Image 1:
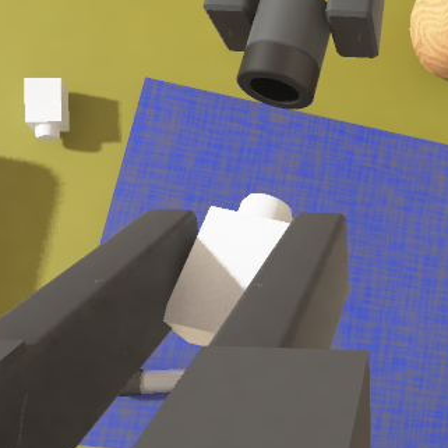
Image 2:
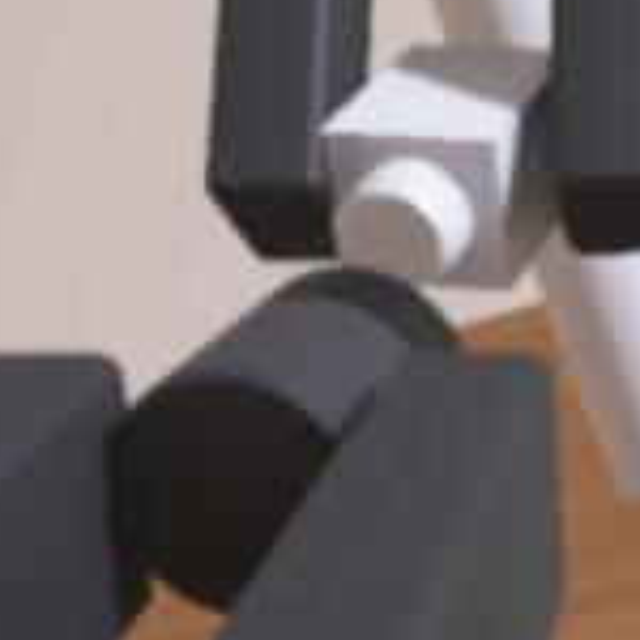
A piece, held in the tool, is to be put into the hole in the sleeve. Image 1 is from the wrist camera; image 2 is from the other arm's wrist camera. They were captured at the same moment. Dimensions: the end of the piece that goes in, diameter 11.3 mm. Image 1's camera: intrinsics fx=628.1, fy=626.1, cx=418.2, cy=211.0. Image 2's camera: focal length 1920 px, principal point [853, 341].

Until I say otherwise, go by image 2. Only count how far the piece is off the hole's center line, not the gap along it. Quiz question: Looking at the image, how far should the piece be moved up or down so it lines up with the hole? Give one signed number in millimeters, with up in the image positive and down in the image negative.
-3 mm
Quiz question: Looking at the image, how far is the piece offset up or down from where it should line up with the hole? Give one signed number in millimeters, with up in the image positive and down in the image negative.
+3 mm
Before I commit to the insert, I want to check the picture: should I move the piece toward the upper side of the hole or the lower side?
Move it toward the lower side in the picture.
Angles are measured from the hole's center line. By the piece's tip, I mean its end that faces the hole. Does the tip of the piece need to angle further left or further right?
Further right
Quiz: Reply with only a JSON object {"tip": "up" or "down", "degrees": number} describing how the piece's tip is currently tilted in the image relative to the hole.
{"tip": "down", "degrees": 9}
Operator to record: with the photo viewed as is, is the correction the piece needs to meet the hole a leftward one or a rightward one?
Rightward
